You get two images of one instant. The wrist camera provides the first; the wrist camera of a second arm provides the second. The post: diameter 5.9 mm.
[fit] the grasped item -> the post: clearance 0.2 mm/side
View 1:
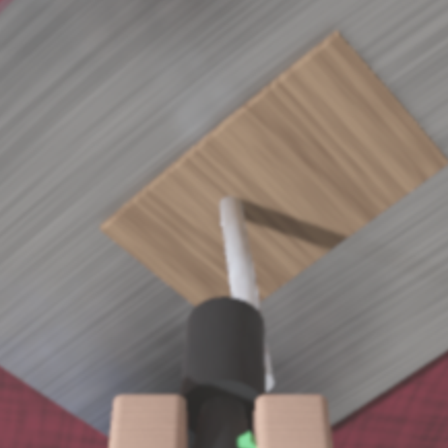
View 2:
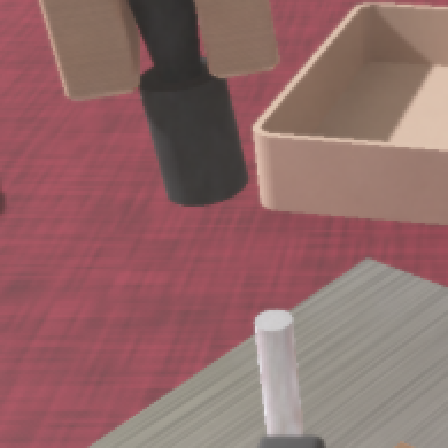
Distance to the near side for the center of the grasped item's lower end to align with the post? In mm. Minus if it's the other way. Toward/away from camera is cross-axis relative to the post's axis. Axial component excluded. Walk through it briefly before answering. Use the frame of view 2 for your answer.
View 2: leading end at (208, 186), post at (273, 320)
View 1: leading end at (225, 326), post at (259, 383)
Let g be the gap along the axis, d the offset away from view 2's camera, and s the offset to the right in view 2
s ≈ -7.8 mm
In view 2 it looks 23.9 mm out along the axis: 0.83 g + 0.55 d + 0.01 s = 23.9
In view 1 it looks -10.9 mm out along the axis: 0.69 g - 0.71 d + 0.1 s = -10.9
Solving: g = 11.8 mm, d = 25.7 mm
Final answer: +25.7

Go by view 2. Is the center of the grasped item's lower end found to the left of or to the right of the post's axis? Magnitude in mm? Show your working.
Leading end at (208, 186), post at (273, 320)
Gap along the axis ≈ 11.7 mm
Pushed straight on, it lands at (215, 245)
Its miss has a component of 48.6 px left
Scale that way ≈ 6.21 px/mm
Offset = 48.6 / 6.21 = 7.8 mm
Final answer: Left, 7.8 mm

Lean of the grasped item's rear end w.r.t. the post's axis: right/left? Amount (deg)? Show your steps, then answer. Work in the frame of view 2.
Leading end at (208, 186)
30 mm back along its center line: (168, 23)
If it were straight, that would be at (187, 21)
The difference has a component of 19.3 px left
At about 6.55 px/mm, that's 19.3 / 6.55 = 2.9 mm
Its rear end leans asin(2.9 / 30) = 6° that way, so its leading end points right
Final answer: Left, 6°
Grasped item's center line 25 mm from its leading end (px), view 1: (222, 428)
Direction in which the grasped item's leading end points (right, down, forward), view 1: [0.02, -0.66, 0.75]
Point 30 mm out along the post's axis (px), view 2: (255, 151)
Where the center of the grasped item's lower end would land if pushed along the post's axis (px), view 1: (220, 286)

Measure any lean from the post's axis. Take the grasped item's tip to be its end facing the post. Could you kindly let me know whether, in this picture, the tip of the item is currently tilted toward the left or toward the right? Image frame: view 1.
The tip is tilted toward the right.
